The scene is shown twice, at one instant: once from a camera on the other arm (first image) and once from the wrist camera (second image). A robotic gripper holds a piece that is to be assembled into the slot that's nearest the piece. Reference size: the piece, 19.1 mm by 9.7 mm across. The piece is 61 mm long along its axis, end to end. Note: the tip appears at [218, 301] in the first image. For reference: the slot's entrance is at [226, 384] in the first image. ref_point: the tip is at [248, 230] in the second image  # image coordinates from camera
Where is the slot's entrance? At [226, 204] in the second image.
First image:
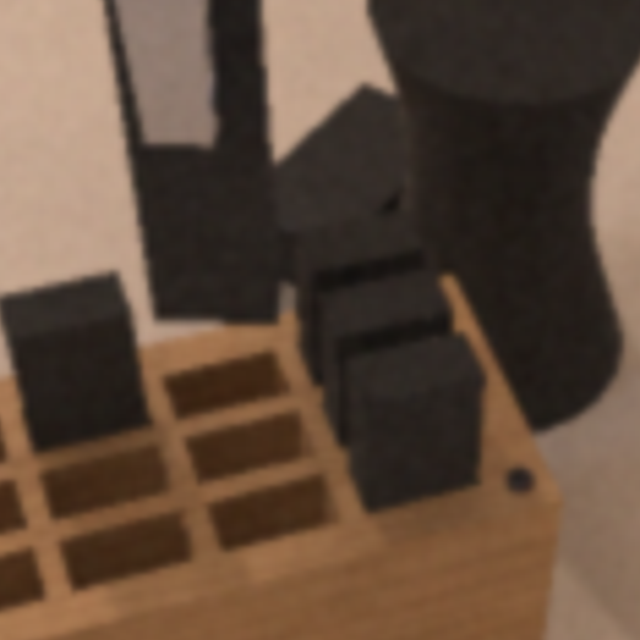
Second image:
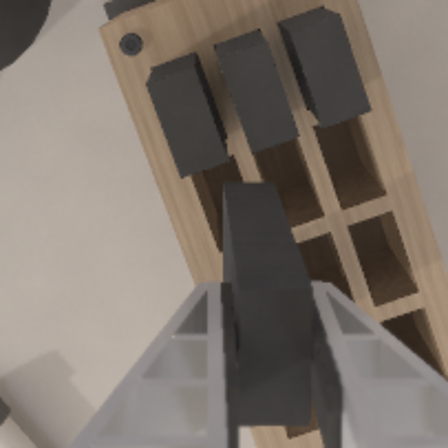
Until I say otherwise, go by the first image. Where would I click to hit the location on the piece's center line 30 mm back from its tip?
[201, 152]
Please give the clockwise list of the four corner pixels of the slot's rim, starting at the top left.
[160, 375], [274, 348], [292, 393], [176, 421]
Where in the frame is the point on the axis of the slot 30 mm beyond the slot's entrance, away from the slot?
[212, 253]
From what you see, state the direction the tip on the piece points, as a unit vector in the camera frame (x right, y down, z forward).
[-0.07, 0.58, 0.81]
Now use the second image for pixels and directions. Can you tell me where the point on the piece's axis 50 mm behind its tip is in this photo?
[268, 326]
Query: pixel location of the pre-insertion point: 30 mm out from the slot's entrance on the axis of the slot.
[230, 243]
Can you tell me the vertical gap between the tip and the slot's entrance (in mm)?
23.3 mm
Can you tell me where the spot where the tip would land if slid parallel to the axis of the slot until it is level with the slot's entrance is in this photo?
[243, 200]
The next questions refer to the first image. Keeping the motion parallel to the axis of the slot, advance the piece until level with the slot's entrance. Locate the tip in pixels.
[228, 400]
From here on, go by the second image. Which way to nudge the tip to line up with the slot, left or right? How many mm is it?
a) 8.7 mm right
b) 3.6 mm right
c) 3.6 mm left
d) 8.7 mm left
c
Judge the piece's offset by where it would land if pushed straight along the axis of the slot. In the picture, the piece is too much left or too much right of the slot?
Too much right
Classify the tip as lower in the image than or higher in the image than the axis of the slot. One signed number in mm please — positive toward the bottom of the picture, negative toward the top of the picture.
-0.7
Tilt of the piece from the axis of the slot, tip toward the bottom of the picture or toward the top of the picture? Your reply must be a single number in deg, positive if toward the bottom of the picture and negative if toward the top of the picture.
-0.1
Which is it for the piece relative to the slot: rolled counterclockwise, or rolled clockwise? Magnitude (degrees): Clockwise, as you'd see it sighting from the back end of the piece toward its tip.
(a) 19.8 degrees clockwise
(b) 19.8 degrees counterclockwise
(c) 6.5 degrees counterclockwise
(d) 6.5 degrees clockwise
a
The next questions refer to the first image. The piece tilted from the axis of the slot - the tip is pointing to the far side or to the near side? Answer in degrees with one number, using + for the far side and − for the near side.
0.6
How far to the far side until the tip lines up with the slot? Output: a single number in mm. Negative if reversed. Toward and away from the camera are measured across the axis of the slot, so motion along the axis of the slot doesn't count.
3.7
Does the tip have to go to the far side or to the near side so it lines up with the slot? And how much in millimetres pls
far side, 3.7 mm
